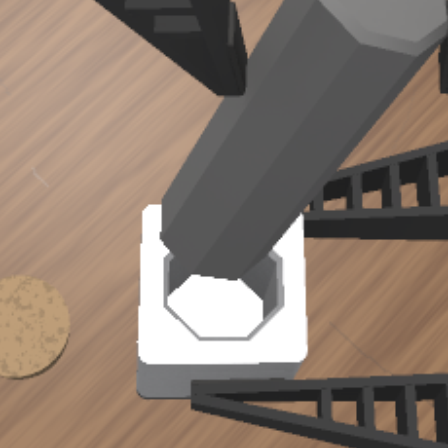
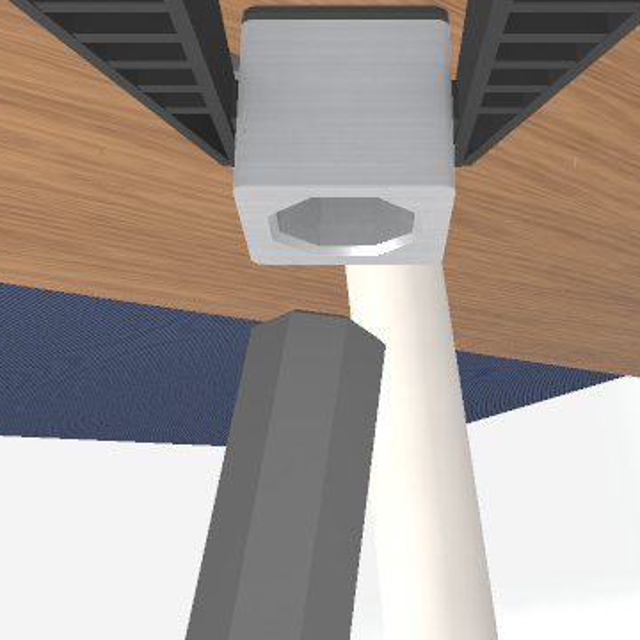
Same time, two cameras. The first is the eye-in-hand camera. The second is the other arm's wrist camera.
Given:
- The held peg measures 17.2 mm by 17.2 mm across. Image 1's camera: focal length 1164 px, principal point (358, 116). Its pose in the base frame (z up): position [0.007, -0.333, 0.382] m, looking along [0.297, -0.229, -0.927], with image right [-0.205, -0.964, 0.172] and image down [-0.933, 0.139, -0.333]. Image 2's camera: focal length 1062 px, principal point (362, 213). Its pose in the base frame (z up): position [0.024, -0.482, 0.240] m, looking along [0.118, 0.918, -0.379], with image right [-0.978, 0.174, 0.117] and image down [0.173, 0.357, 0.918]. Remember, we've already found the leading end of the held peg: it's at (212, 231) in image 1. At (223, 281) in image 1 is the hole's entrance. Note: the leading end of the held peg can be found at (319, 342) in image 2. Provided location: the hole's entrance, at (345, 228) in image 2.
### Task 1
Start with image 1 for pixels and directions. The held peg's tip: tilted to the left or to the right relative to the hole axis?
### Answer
left
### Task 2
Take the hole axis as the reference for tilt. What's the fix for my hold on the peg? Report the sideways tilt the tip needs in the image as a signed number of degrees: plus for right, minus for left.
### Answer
13°
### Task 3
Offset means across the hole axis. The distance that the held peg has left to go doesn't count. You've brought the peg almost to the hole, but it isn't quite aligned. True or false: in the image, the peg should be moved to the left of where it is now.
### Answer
False
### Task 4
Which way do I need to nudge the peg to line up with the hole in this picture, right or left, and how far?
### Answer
Right, 3.7 mm
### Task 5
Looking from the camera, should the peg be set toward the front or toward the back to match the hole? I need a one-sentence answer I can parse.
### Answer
It should be set toward the front.
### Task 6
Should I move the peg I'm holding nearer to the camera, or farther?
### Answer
I should move it nearer.
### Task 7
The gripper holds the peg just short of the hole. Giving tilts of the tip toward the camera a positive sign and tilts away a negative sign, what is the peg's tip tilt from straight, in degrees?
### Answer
+10°
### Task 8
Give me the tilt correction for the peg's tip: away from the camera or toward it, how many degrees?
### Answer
Away from the camera, 10°
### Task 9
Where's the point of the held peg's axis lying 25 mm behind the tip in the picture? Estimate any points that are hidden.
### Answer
(268, 151)
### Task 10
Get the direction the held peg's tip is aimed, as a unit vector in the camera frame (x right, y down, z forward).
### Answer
[-0.41, 0.52, 0.75]
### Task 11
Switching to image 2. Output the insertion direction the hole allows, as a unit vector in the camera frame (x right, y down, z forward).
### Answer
[0.00, -0.92, 0.39]
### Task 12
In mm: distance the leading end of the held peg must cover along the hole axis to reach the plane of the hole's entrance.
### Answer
14.9 mm
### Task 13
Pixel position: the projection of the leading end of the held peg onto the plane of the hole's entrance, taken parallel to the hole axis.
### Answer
(321, 237)
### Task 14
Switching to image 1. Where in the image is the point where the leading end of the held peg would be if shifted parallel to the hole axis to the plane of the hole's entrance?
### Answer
(205, 262)
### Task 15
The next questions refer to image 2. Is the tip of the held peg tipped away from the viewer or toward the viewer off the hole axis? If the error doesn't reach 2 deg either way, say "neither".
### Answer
away
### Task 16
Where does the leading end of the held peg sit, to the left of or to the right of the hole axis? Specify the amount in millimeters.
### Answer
3.3 mm left
